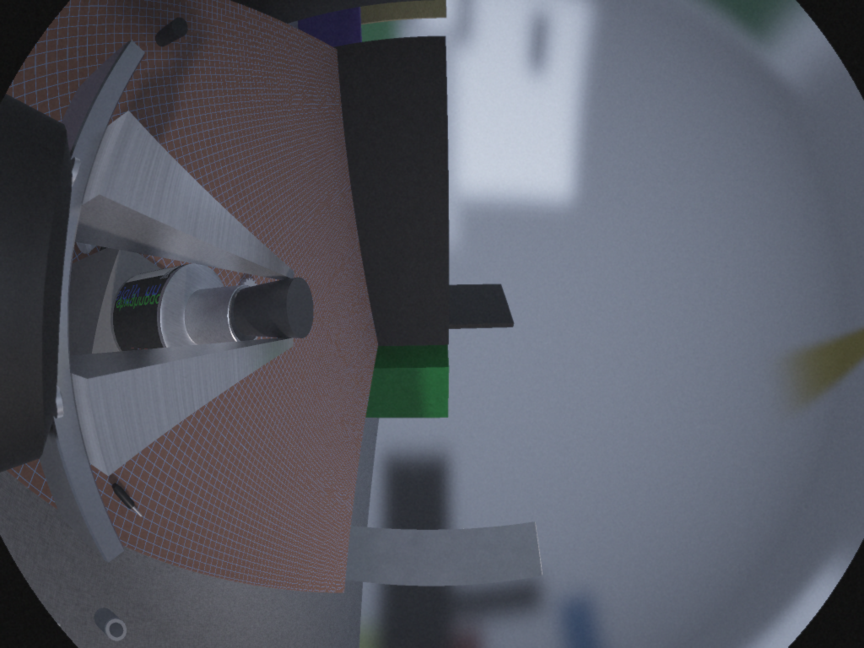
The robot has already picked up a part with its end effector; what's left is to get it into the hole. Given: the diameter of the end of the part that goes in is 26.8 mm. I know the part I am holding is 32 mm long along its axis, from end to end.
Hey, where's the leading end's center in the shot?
[247, 311]
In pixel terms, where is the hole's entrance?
[246, 315]
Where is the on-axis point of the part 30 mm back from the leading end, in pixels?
[297, 307]
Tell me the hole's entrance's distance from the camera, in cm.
16.3 cm
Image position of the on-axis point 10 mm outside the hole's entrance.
[262, 315]
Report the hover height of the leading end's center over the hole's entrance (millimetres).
2 mm
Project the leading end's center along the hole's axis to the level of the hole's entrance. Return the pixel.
[245, 311]
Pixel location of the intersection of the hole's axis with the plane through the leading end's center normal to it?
[249, 315]
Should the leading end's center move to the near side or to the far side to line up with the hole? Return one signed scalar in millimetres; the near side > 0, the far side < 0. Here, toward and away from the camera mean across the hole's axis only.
-1
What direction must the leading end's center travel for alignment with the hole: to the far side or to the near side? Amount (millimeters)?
Far side, 1 mm
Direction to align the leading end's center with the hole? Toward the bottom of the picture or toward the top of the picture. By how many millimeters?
Down, 2 mm
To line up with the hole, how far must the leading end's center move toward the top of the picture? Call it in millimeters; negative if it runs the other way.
-2
